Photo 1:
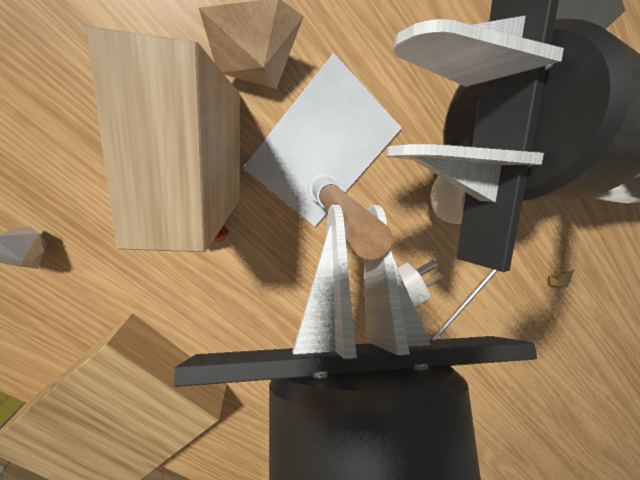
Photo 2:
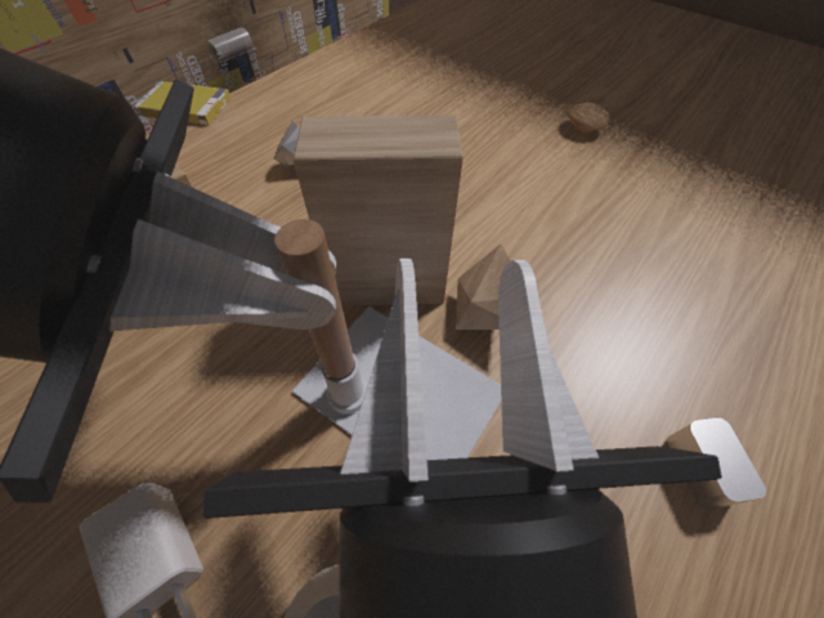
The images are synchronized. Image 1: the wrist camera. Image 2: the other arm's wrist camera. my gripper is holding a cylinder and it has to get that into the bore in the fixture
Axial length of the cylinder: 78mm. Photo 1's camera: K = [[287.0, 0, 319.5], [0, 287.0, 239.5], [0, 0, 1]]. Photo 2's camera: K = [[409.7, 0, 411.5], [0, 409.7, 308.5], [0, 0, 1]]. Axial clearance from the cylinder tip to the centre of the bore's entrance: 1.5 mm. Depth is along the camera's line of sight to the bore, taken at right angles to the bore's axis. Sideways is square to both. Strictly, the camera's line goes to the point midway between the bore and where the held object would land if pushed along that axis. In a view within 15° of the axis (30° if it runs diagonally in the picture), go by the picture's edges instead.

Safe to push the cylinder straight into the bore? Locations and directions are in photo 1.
Yes. It's lined up and straight, so slide it straight in.
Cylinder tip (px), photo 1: (331, 196)
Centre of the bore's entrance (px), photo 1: (330, 195)
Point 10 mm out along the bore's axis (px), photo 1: (333, 199)
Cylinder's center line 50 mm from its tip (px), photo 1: (351, 218)
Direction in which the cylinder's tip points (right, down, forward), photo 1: [-0.13, -0.32, 0.94]
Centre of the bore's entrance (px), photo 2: (339, 365)
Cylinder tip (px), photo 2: (339, 364)
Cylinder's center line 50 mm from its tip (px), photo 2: (318, 296)
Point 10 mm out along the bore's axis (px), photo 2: (336, 354)
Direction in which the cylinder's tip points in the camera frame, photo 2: [-0.01, 0.56, 0.83]
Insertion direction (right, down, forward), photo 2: [-0.01, 0.56, 0.83]
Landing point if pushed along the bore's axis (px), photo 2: (339, 365)
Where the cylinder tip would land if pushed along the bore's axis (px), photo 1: (330, 196)
